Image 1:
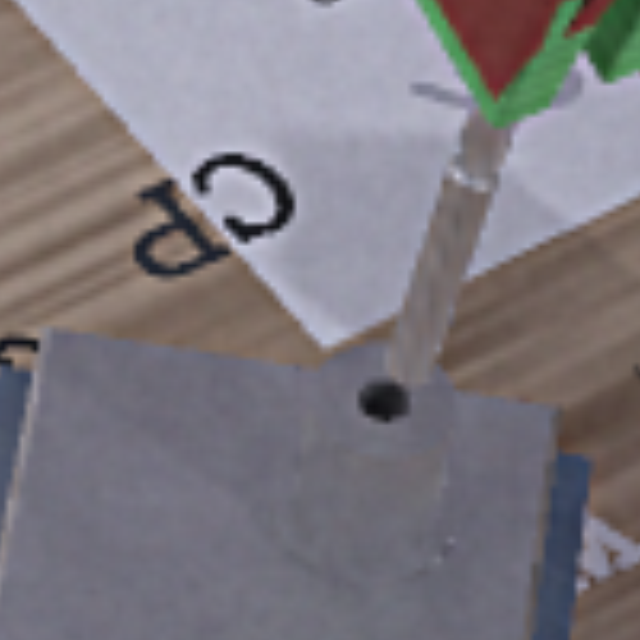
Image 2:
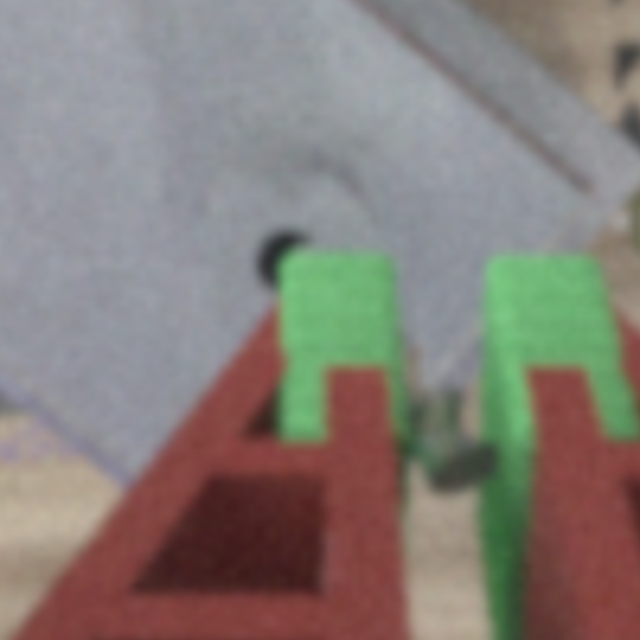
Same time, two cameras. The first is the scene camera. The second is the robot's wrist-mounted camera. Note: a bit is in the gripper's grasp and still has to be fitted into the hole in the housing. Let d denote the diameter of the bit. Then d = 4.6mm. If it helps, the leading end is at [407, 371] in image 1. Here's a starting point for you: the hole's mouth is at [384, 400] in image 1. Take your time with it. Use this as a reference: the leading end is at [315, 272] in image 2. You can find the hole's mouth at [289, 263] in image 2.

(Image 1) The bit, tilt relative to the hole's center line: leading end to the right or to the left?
left
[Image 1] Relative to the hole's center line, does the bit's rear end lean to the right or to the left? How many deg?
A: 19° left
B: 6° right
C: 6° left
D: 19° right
B
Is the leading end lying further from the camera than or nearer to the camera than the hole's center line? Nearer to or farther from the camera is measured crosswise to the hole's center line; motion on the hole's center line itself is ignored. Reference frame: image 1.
further
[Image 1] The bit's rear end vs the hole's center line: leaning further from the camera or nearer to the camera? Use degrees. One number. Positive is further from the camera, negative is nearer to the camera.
5
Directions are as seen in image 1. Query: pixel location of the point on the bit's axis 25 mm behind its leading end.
[475, 166]
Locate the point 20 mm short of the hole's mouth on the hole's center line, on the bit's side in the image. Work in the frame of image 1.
[412, 248]
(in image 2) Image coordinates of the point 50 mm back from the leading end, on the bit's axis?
[448, 442]
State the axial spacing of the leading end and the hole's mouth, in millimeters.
3.0 mm
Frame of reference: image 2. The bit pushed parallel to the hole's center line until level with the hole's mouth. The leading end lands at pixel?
[315, 265]
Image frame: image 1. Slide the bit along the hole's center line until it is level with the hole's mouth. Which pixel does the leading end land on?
[402, 393]
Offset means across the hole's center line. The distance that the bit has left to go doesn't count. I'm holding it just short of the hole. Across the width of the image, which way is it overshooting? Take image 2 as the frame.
To the right.
